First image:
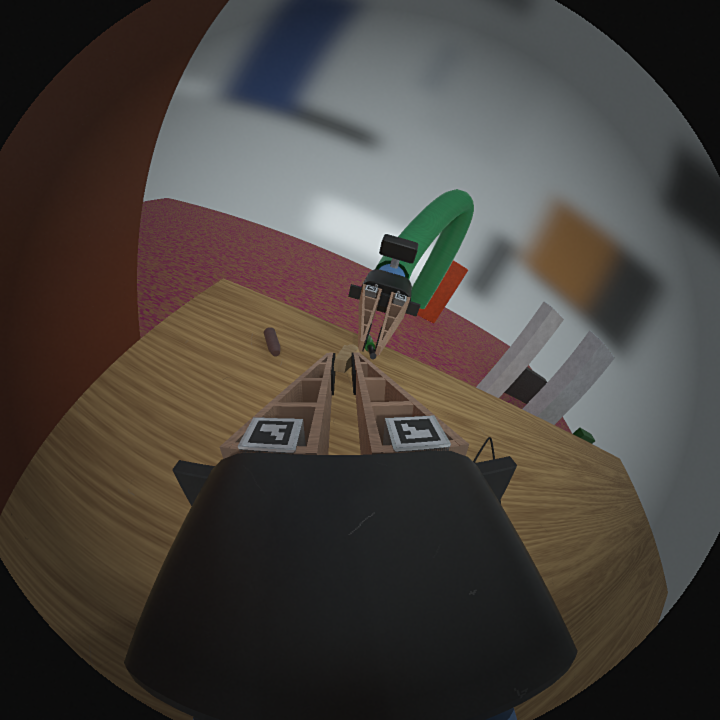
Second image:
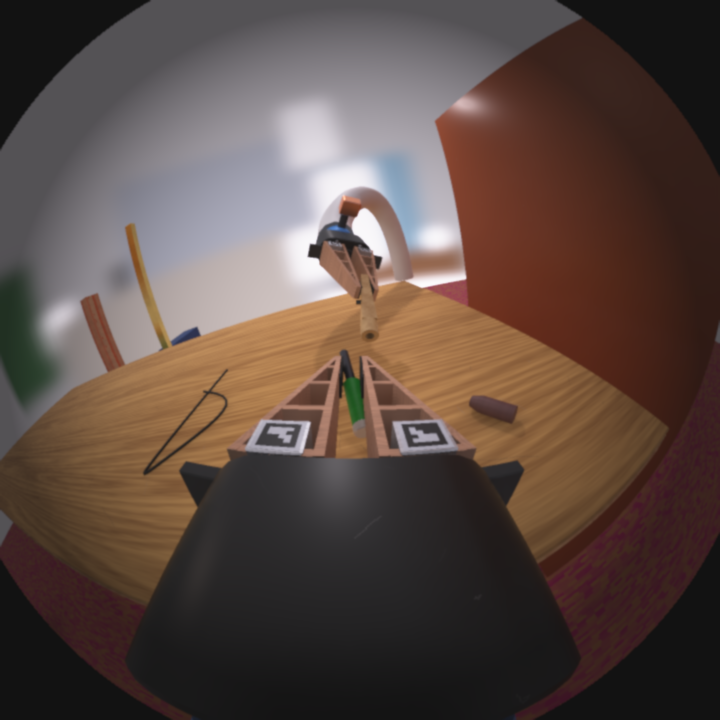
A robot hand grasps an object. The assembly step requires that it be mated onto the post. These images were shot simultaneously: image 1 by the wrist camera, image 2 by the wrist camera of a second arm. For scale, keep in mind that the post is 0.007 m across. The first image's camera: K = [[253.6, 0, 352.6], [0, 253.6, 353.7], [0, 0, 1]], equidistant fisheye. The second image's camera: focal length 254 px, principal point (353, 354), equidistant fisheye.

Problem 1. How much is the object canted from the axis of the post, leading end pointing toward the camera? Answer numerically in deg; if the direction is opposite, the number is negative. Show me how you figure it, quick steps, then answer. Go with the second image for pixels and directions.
Leading end at (370, 336)
50 mm back along its center line: (366, 299)
If it were straight, that would be at (357, 307)
The difference has a component of 5.4 px toward the camera
At about 0.86 px/mm, that's 5.4 / 0.86 = 6.3 mm
Its back end leans asin(6.3 / 50) = 7° that way, so its leading end points away from the camera
Final answer: -7
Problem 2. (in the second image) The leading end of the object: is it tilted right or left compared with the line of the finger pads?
left
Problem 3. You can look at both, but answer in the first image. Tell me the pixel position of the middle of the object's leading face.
(351, 352)
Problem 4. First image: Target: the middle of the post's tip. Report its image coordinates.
(373, 356)
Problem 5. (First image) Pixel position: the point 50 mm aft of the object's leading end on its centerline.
(346, 358)
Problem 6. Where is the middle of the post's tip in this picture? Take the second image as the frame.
(343, 352)
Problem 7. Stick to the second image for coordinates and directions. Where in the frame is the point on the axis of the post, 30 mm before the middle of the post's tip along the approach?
(338, 331)
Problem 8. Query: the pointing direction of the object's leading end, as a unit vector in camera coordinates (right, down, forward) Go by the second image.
[0.02, 0.77, -0.64]
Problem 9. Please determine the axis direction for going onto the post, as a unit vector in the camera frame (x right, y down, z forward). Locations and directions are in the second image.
[0.19, 0.64, -0.75]
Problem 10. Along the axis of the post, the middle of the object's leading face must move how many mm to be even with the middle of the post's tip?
14.1 mm
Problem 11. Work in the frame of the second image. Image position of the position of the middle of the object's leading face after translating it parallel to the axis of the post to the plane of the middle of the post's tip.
(374, 346)
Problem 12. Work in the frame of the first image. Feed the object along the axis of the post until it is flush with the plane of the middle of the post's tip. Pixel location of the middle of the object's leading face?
(351, 348)
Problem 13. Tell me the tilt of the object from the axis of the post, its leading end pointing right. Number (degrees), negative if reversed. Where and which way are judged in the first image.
3
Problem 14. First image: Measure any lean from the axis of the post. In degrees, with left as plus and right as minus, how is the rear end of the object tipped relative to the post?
+3°
